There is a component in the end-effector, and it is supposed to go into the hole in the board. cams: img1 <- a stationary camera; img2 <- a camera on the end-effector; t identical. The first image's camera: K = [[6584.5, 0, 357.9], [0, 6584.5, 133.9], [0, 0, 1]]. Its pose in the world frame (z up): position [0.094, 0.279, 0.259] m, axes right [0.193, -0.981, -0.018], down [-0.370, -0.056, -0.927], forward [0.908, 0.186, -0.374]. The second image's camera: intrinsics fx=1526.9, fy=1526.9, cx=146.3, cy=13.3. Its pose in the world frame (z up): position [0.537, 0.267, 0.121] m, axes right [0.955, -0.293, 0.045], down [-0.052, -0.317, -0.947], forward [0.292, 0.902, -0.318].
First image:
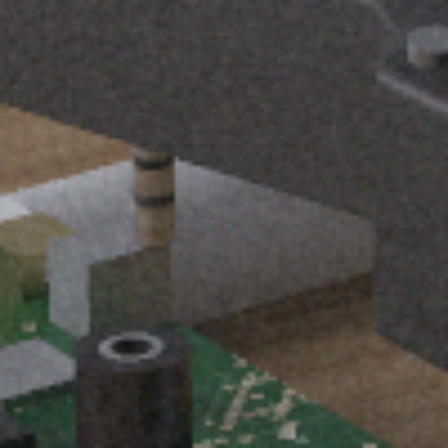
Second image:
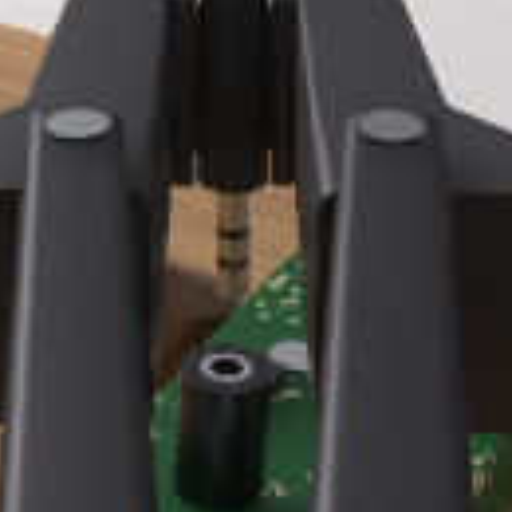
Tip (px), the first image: (154, 242)
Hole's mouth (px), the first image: (131, 347)
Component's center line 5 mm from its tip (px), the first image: (153, 189)
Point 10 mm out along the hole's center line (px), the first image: (127, 238)
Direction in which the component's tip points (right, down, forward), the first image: [0.00, 0.89, 0.45]
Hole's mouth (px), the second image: (226, 367)
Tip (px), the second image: (233, 295)
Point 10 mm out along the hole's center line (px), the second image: (232, 285)
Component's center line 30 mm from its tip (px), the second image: (233, 29)
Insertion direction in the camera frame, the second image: [-0.05, 0.95, 0.32]
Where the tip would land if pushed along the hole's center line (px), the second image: (227, 380)
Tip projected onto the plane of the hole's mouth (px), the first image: (158, 353)
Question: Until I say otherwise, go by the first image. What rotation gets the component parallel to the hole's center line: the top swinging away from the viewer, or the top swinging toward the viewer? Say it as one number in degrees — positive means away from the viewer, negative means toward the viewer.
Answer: 4.9
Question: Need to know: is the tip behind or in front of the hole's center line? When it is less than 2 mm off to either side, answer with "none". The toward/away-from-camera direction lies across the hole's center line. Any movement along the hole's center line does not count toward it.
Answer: none
